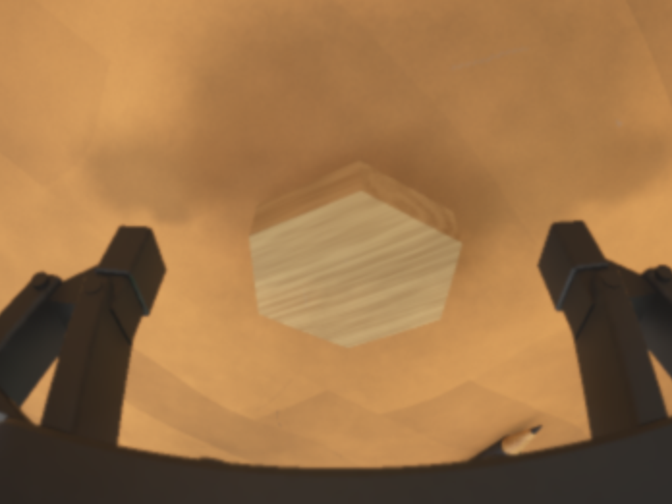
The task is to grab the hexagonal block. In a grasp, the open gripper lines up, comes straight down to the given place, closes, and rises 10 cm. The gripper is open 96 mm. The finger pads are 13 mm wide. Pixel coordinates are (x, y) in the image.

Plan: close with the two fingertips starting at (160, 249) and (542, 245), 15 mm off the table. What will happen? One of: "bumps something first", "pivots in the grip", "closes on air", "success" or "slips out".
closes on air
